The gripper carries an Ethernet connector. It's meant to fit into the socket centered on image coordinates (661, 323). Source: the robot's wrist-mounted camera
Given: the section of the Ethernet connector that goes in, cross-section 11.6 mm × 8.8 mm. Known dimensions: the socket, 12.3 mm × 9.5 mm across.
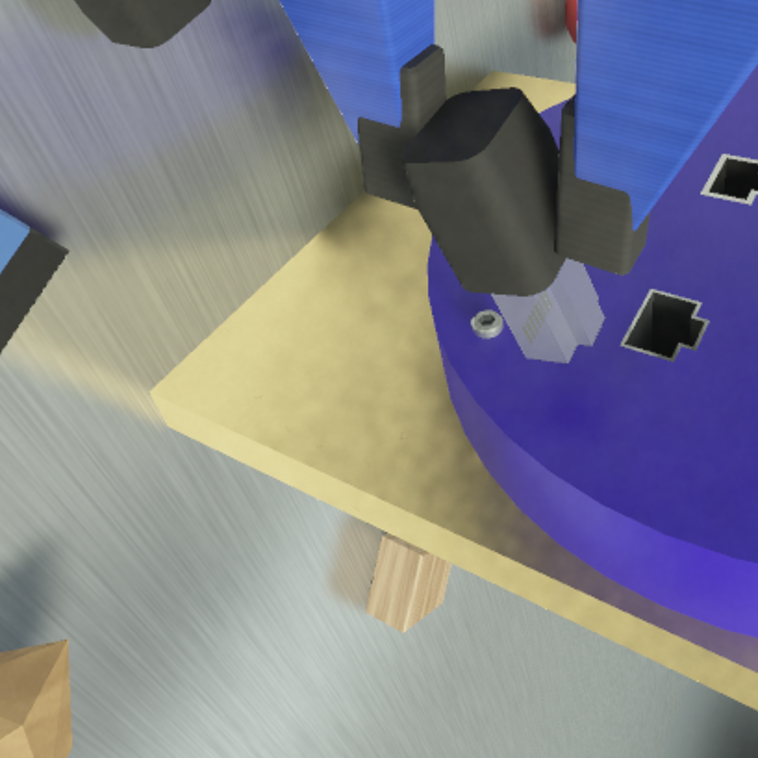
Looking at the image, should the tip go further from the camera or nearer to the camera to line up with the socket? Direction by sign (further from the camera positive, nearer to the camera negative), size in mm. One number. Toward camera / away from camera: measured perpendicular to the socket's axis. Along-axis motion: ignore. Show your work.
Tip at [563, 329], socket at [661, 323]
Gap along the axis ≈ 8.7 mm
Pushed straight in, it lands at [567, 371]
Its miss has a component of 47.8 px nearer to the camera
Scale that way ≈ 4.99 px/mm
Offset = 47.8 / 4.99 = 9.6 mm
=> 9.6
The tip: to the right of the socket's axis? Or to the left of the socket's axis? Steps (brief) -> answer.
Tip at [563, 329], socket at [661, 323]
Gap along the axis ≈ 8.7 mm
Pushed straight in, it lands at [567, 371]
Its miss has a component of 95.9 px to the left
Scale that way ≈ 6.79 px/mm
Offset = 95.9 / 6.79 = 14.1 mm
=> Left
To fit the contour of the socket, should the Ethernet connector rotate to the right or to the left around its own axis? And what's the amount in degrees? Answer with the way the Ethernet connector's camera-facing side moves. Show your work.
Across its tip, its midline runs from [536, 326] to [591, 332]
Matched to the socket, that would run from [536, 325] to [591, 332]
So it's rolled about 1° to the right
=> 1 degree left
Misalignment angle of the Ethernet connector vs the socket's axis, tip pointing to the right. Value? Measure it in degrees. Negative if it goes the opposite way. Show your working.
Tip at [563, 329]
30 mm back along its center line: [480, 160]
If it were straight, that would be at [549, 147]
The difference has a component of 69.4 px to the left
At about 8.46 px/mm, that's 69.4 / 8.46 = 8.2 mm
Its tail end leans asin(8.2 / 30) = 16° that way, so its tip points to the right
=> 16
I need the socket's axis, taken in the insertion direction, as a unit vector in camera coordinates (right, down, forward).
[0.10, 0.80, 0.59]
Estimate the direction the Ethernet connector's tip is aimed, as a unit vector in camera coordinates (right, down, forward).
[0.37, 0.75, 0.55]
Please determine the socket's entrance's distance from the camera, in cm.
12.6 cm
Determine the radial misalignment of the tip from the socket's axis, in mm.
17.1
